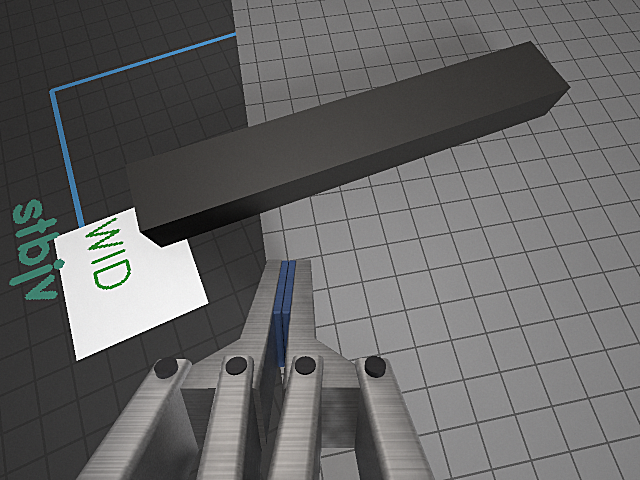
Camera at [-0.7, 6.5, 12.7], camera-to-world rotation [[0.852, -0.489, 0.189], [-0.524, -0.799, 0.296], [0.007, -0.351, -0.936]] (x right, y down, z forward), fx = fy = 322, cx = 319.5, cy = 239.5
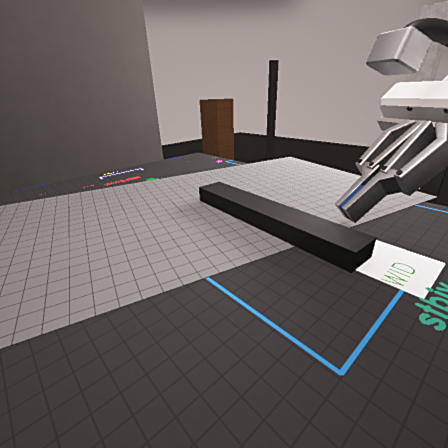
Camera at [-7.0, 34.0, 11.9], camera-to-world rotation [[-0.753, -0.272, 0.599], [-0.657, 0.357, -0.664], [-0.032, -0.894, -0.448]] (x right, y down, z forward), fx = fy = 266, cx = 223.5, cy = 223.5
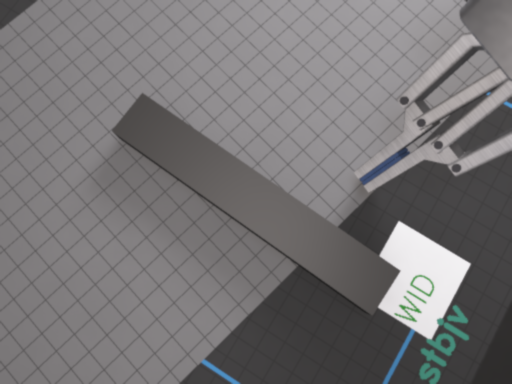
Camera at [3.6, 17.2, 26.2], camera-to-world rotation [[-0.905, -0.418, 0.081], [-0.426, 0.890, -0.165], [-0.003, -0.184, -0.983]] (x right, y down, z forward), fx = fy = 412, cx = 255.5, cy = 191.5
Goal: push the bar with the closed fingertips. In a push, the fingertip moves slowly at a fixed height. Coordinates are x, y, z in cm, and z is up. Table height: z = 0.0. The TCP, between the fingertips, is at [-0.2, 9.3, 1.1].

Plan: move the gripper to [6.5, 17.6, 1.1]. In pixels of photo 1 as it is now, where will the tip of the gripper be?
[325, 69]

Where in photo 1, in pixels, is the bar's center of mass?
[358, 137]

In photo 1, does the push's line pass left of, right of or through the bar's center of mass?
Left of it

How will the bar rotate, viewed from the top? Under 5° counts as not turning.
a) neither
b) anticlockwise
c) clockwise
c
